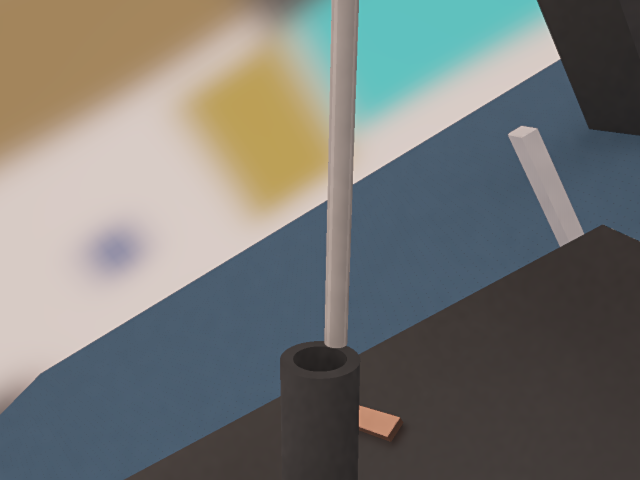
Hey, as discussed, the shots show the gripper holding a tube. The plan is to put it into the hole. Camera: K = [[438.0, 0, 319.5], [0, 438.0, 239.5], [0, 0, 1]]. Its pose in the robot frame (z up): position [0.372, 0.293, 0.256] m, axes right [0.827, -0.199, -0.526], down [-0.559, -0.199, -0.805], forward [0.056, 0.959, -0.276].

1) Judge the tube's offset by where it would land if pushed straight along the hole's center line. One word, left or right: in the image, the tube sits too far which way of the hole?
right
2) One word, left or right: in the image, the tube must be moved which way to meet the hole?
left
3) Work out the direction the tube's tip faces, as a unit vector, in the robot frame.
[-0.54, 0.04, -0.84]
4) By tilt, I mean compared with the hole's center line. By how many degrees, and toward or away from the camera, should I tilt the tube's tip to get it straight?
2 degrees, toward the camera.
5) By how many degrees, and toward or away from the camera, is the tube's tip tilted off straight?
2 degrees, away from the camera.
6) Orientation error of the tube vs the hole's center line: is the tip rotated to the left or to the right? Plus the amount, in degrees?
left, 1°
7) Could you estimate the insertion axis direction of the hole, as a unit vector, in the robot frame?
[-0.54, 0.00, -0.84]
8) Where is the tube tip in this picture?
(335,342)
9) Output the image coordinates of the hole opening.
(320,358)
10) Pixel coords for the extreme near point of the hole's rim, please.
(319,371)
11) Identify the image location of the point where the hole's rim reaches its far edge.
(320,346)
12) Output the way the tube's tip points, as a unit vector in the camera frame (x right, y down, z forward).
[-0.02, 0.97, 0.24]
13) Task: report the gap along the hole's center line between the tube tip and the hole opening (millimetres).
3 mm
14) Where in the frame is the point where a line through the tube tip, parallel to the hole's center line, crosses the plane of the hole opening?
(335,357)
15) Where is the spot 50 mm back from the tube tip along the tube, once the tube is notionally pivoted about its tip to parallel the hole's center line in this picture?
(338,40)
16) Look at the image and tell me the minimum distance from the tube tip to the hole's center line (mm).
3 mm
